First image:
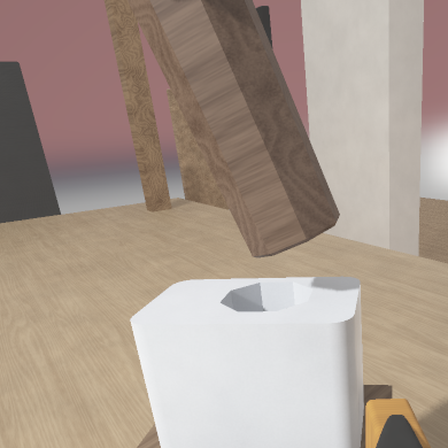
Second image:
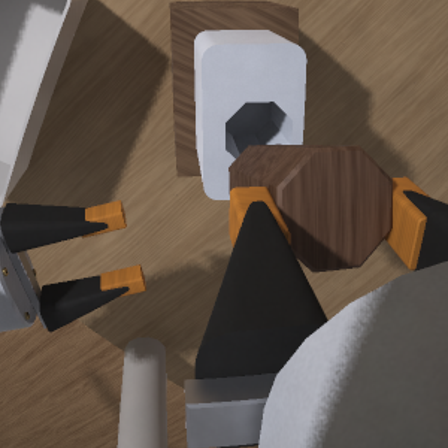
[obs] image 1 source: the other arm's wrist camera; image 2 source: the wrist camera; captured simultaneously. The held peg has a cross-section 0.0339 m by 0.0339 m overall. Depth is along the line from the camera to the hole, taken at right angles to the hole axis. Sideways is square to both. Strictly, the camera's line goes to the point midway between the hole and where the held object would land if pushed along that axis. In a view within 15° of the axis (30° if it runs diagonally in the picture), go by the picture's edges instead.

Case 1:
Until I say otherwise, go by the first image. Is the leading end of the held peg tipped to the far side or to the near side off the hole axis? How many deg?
near side, 5°
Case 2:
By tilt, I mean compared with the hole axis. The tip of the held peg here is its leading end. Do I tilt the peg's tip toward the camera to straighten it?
No.
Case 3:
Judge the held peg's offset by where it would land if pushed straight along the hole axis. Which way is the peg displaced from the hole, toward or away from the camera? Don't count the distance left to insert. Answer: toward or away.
toward
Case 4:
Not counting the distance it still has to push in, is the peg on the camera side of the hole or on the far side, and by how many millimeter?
On the camera side, 5.2 mm.
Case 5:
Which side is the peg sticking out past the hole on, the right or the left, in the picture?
right
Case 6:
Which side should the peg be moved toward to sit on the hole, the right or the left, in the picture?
left
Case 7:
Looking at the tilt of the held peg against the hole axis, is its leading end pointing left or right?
right
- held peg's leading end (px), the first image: [297, 238]
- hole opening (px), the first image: [267, 295]
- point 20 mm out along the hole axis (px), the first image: [261, 246]
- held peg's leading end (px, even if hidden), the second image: [263, 180]
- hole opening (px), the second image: [259, 135]
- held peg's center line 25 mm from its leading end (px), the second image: [275, 184]
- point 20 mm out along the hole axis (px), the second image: [267, 148]
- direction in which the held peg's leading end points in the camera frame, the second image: [-0.03, 0.01, 1.00]
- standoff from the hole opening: 23.2 mm
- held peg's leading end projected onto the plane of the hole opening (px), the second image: [255, 161]
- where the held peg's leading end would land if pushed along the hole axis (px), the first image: [302, 296]
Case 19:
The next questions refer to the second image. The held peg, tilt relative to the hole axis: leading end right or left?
left
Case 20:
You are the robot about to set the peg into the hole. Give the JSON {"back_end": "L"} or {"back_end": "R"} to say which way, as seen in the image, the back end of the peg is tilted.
{"back_end": "R"}
